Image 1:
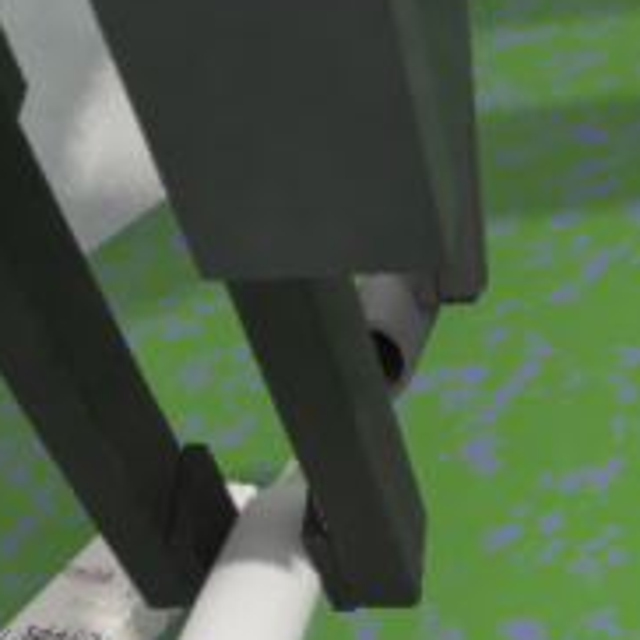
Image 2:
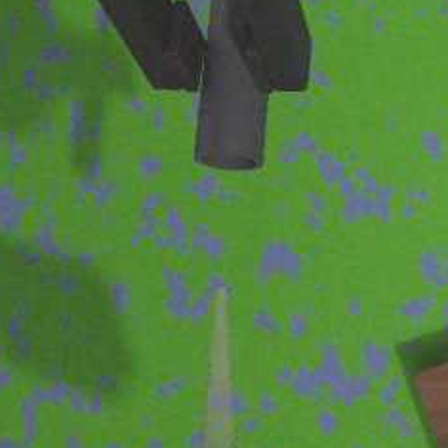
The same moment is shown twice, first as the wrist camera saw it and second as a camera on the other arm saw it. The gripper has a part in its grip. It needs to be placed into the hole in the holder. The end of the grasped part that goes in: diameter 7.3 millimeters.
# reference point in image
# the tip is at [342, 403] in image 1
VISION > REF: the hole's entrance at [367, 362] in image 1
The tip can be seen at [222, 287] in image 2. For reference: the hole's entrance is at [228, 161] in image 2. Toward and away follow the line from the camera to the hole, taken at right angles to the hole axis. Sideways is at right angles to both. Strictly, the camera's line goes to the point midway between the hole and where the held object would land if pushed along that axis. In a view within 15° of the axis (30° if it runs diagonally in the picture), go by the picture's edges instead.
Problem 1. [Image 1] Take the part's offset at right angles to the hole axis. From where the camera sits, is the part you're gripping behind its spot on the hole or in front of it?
In front

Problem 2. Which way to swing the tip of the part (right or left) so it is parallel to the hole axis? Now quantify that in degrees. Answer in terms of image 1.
right, 1°

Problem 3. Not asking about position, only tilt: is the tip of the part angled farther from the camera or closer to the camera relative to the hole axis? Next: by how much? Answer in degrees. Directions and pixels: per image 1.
farther, 2°

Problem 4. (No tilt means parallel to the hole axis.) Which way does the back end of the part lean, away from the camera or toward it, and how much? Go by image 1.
Toward the camera, 2 degrees.

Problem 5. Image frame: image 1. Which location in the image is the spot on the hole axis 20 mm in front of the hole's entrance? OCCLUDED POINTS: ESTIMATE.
[338, 420]

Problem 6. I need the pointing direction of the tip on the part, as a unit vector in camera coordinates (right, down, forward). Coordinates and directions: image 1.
[-0.03, -0.40, 0.92]

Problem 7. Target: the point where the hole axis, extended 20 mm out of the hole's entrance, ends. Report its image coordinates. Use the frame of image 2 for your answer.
[220, 278]

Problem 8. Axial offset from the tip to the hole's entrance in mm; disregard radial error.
22 mm

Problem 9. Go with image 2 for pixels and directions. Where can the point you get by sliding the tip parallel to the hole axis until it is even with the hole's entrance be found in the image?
[231, 157]

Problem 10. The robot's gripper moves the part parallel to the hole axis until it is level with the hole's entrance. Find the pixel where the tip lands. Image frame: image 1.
[373, 342]

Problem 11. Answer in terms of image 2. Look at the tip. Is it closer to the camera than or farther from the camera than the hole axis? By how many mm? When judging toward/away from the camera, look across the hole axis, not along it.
closer, 3 mm

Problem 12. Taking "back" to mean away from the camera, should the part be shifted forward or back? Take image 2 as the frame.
back
